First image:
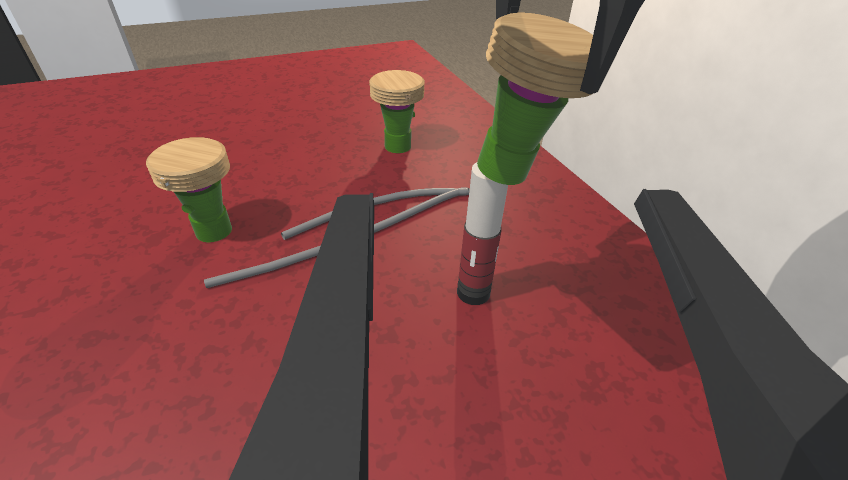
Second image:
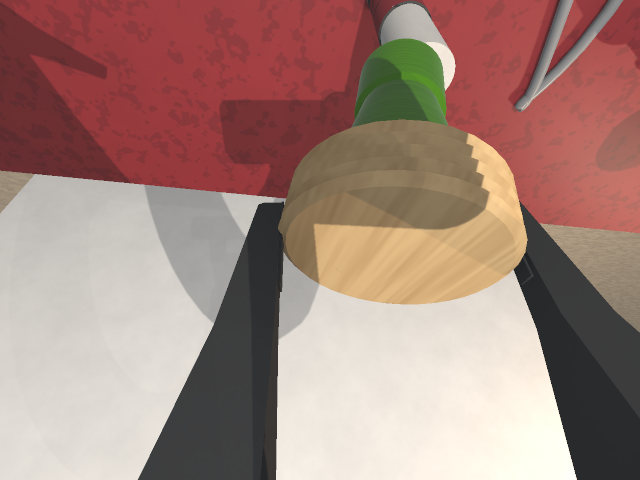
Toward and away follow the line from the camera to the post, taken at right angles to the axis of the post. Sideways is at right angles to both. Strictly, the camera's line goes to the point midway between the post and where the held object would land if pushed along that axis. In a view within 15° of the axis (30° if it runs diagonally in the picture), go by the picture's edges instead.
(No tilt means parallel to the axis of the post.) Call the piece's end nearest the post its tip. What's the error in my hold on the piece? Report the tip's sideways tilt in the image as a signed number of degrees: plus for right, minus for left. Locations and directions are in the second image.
11°
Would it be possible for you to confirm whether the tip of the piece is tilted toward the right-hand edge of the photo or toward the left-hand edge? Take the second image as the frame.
It is tilted toward the right-hand edge.
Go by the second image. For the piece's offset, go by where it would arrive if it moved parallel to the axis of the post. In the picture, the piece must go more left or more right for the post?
More right
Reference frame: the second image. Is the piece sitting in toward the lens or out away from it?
in
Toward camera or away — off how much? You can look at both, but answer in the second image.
5.6 mm toward the camera.
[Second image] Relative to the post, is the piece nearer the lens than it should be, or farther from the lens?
Nearer
